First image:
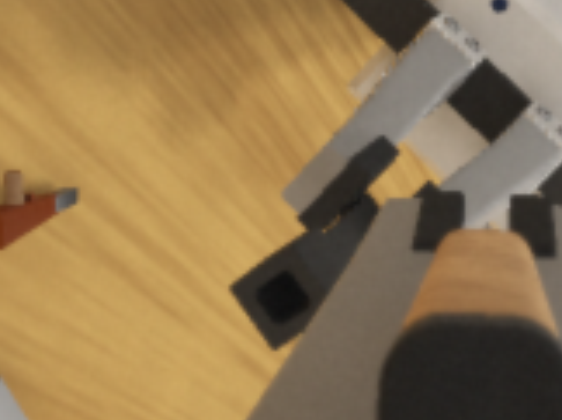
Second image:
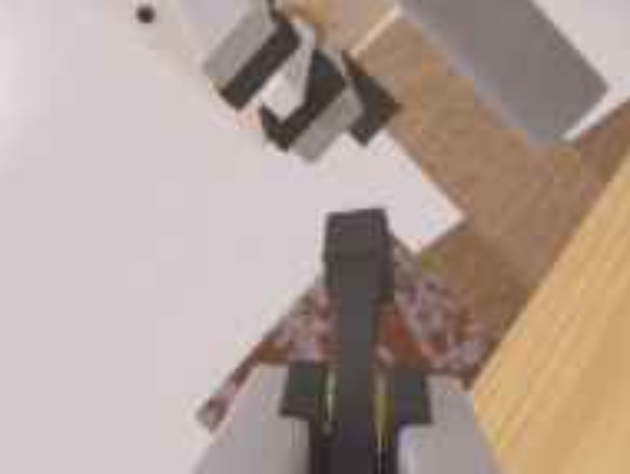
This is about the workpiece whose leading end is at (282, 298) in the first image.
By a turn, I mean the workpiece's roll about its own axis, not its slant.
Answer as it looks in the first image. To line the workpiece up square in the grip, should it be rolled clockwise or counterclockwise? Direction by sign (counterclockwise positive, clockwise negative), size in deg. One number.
+12
